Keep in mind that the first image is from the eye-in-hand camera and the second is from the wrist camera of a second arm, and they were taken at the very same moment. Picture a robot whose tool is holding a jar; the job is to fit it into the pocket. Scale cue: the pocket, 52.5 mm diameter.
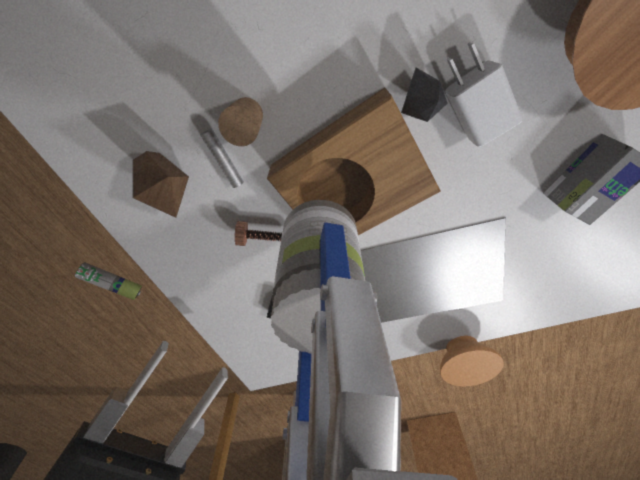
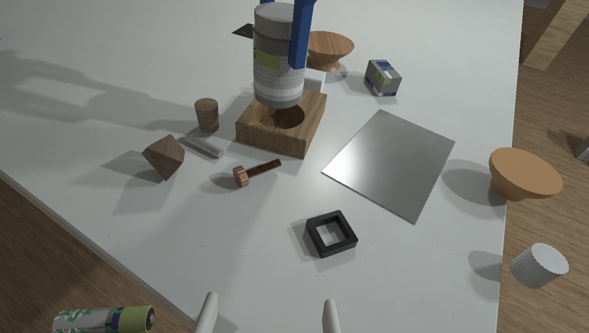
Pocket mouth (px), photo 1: (335, 195)
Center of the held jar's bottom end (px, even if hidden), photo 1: (319, 230)
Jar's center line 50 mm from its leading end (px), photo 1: (319, 286)
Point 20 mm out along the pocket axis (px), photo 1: (337, 210)
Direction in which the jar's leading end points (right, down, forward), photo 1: [0.00, -0.58, 0.82]
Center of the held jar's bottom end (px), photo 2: (277, 96)
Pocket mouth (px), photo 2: (279, 113)
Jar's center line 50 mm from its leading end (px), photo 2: (281, 42)
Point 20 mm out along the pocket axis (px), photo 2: (280, 96)
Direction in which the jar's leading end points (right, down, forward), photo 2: [-0.09, 0.70, 0.71]
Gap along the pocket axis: 29.3 mm
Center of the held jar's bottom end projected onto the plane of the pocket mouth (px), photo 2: (276, 121)
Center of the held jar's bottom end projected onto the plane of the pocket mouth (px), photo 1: (319, 206)
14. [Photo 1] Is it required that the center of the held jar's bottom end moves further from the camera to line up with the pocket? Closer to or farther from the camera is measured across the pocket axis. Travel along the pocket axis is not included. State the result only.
No
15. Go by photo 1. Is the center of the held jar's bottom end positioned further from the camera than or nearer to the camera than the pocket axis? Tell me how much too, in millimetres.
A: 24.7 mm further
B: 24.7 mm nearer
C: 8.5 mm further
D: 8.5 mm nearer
C
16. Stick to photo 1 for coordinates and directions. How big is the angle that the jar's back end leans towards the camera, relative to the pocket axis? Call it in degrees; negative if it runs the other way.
0
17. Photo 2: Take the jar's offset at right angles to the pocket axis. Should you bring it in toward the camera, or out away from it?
Out away from it
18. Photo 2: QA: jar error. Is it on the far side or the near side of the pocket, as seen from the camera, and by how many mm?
Near side, 13.8 mm
